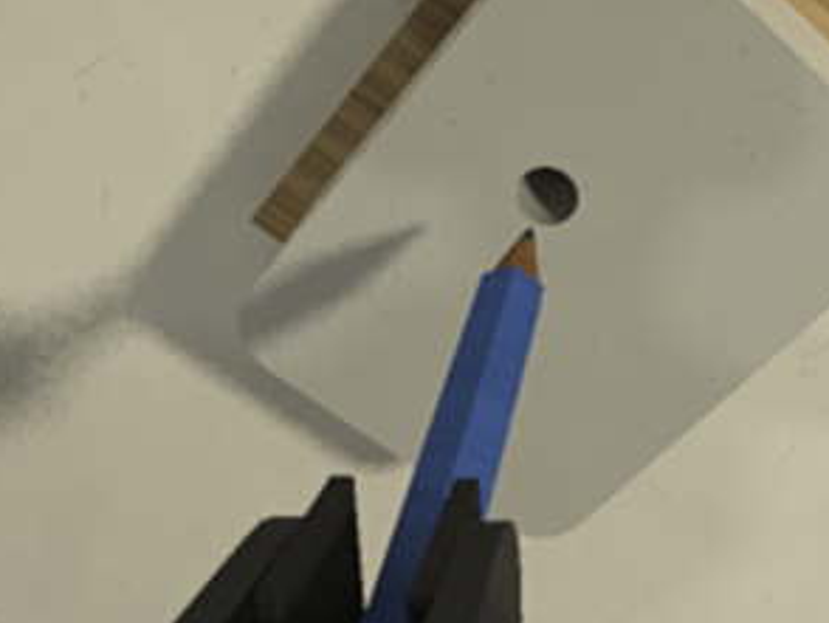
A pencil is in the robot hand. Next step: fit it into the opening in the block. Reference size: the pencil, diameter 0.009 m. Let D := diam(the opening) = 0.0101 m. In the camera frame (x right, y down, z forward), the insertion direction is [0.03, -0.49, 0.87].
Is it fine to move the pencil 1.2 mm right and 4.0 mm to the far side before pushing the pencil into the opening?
Not yet. Tilt the pencil's tail end 8° to the near side, pivoting on its leading end. Then make that move, and slide it straight in.

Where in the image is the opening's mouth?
[546, 196]

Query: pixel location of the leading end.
[530, 230]

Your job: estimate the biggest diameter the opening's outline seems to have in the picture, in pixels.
64 px

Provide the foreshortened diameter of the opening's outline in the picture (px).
58 px

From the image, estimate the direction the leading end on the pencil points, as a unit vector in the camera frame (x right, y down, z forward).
[0.09, -0.60, 0.79]

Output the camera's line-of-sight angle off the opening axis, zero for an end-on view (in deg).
24°

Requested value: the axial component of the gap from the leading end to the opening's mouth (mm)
21.1 mm

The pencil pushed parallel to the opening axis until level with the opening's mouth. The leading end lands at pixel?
[545, 171]
